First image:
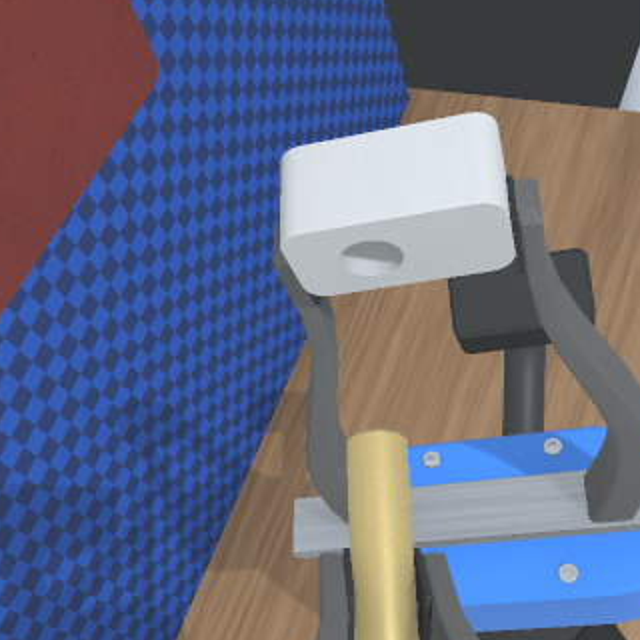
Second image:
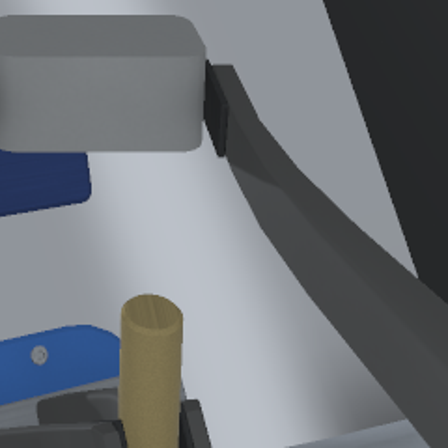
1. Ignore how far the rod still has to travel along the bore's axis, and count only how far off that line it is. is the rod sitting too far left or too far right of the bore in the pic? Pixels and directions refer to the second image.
too far right
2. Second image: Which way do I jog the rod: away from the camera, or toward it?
away
